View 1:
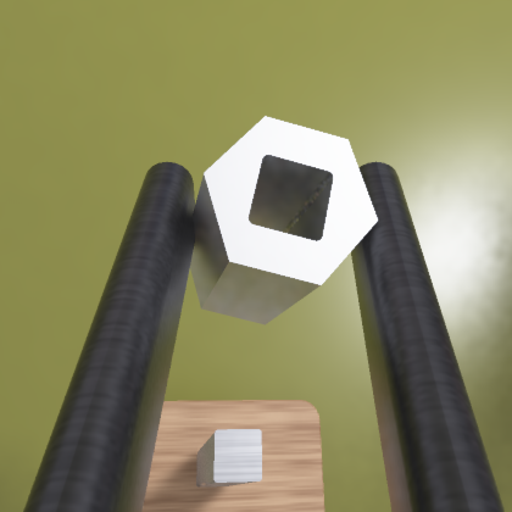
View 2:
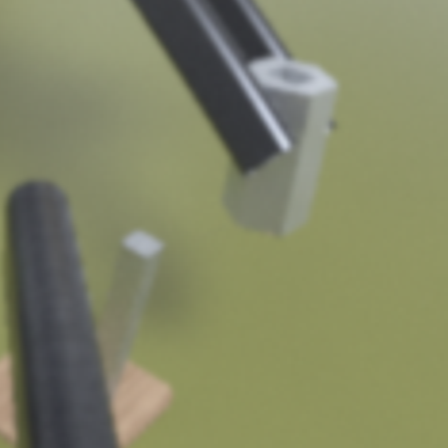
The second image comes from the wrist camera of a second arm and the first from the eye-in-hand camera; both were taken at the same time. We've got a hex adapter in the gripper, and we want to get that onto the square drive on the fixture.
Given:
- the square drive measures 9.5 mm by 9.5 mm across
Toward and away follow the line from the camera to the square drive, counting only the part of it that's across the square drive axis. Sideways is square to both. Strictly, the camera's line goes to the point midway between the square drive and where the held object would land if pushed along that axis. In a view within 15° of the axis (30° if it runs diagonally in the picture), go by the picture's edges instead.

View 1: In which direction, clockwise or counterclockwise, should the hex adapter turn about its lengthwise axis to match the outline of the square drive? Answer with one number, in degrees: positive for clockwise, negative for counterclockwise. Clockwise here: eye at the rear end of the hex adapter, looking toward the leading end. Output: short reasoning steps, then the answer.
Across its leading end, its midline runs from x=187, y=247 to x=303, y=276
Matched to the square drive, that would run from x=185, y=260 to x=304, y=264
So it's rolled about 13° clockwise
Final answer: -13
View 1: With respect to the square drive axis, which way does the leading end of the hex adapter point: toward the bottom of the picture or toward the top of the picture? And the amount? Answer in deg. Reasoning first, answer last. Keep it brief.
Leading end at x=246, y=262
30 mm back along its center line: x=277, y=217
If it were straight, that would be at x=270, y=197
The difference has a component of 19.5 px toward the bottom of the picture
At about 6.4 px/mm, that's 19.5 / 6.4 = 3.0 mm
Its rear end leans asin(3.0 / 30) = 6° that way, so its leading end points toward the top of the picture
Final answer: Up, 6°
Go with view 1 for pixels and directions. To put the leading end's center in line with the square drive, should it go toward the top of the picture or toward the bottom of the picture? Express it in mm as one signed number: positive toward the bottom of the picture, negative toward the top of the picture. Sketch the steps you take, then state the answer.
Leading end at x=246, y=262, square drive at x=238, y=455
Gap along the axis ≈ 26.6 mm
Pushed straight on, it lands at x=232, y=300
Its miss has a component of 154.5 px toward the top of the picture
Scale that way ≈ 4.98 px/mm
Offset = 154.5 / 4.98 = 31.0 mm
Final answer: 31.0
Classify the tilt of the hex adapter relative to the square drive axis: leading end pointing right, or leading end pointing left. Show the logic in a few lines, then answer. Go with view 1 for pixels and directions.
Leading end at x=246, y=262
30 mm back along its center line: x=277, y=217
If it were straight, that would be at x=270, y=197
The difference has a component of 7.6 px right
At about 6.86 px/mm, that's 7.6 / 6.86 = 1.1 mm
Its rear end leans asin(1.1 / 30) = 2° that way, so its leading end points left
Final answer: Left
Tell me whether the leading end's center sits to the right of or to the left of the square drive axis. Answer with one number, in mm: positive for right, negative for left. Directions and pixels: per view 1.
-2.4
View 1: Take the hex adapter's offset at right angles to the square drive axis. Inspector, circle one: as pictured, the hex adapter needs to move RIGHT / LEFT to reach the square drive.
Right
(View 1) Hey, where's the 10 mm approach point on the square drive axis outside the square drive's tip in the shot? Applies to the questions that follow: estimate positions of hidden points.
x=244, y=452
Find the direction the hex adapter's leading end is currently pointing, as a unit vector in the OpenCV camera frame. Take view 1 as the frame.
[-0.20, 0.38, 0.91]
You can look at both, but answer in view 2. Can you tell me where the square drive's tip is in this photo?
x=142, y=243
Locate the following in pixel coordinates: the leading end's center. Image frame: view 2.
x=263, y=213
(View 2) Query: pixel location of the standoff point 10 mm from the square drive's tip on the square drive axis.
x=150, y=215
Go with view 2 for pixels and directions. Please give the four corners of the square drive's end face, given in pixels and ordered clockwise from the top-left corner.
x=121, y=242, x=138, y=230, x=164, y=244, x=147, y=257
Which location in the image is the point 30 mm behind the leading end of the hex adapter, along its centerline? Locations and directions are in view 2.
x=284, y=110
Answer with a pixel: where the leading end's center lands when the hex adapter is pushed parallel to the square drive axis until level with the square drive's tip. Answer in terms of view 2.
x=235, y=291
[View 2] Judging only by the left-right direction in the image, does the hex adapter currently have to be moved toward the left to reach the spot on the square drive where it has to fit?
Yes
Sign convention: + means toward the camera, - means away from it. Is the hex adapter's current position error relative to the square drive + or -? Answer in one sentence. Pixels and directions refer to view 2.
The error is +.
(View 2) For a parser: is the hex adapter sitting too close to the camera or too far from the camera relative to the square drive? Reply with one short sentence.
It is too close to the camera.
